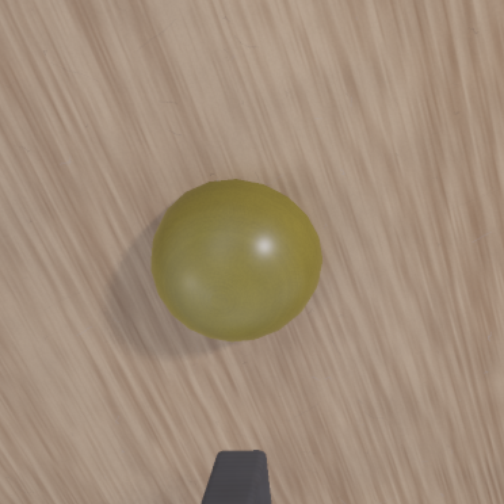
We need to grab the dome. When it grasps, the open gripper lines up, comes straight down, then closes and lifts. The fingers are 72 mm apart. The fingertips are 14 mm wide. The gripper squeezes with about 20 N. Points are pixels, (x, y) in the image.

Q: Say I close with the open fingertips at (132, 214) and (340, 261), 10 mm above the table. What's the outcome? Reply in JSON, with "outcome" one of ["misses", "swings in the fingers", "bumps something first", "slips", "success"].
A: {"outcome": "success"}
